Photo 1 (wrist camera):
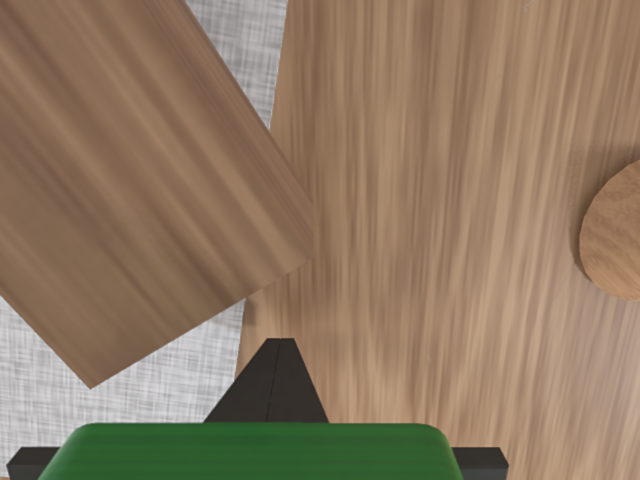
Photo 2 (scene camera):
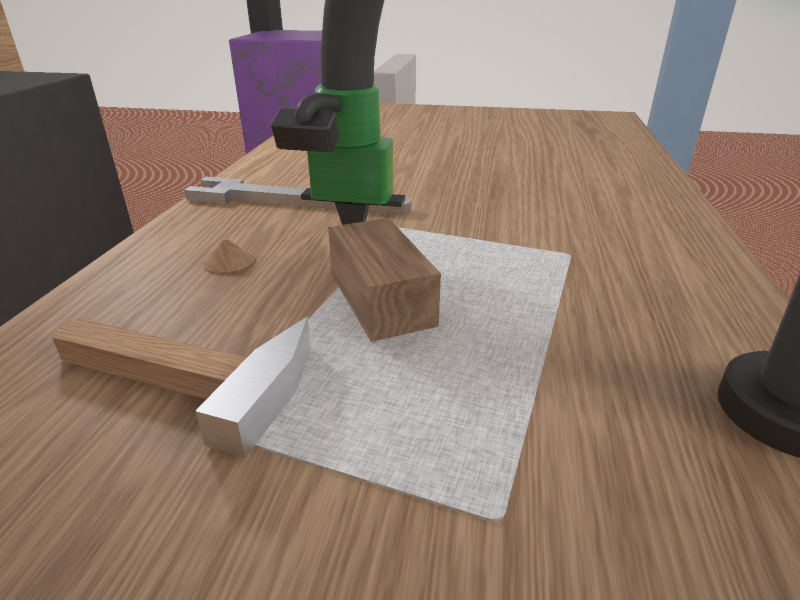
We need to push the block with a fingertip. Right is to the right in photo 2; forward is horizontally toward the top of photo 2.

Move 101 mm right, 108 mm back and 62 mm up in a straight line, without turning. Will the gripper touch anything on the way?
Yes
